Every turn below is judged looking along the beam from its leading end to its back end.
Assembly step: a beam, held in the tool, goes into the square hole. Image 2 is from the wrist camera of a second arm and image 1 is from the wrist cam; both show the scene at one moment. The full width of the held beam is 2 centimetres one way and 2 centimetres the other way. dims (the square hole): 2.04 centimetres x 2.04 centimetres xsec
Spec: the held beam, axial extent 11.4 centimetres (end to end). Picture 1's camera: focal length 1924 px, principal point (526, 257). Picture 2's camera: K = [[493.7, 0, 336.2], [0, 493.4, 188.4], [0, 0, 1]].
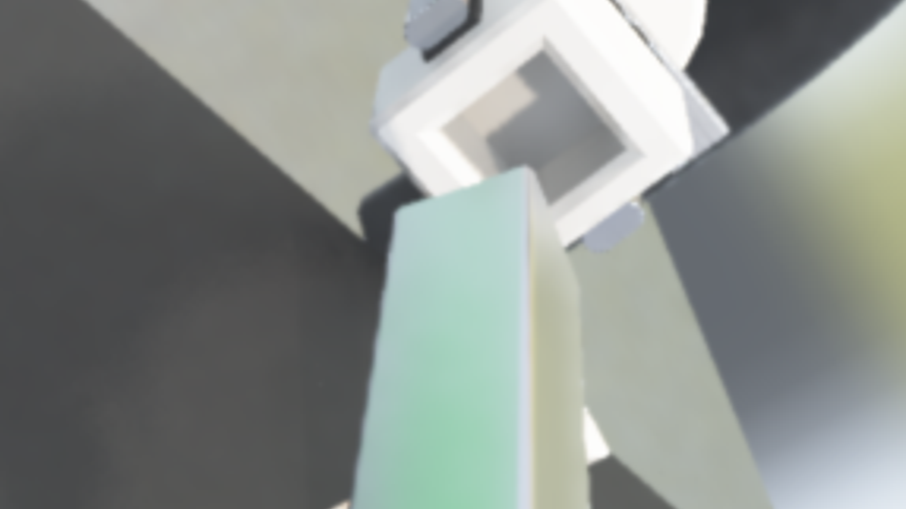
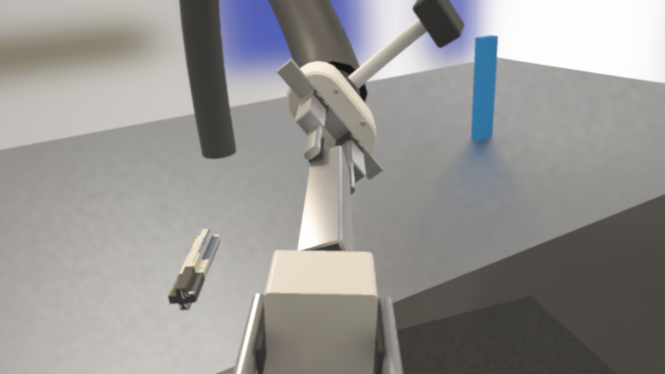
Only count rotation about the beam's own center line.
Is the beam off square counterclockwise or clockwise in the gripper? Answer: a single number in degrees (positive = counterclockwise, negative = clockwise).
-22

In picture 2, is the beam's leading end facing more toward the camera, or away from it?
Toward

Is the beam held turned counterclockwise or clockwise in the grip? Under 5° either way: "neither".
Clockwise
